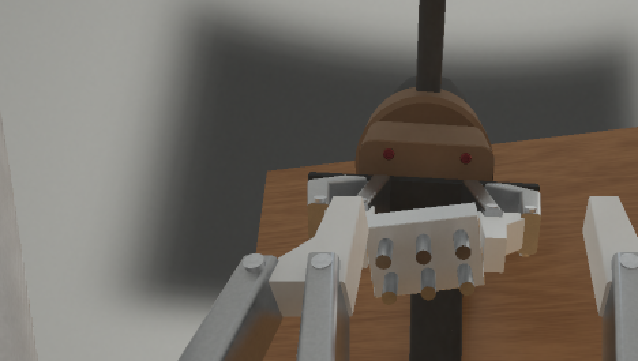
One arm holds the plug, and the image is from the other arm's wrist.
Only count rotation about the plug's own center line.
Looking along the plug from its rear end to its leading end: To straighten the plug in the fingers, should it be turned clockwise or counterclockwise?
counterclockwise
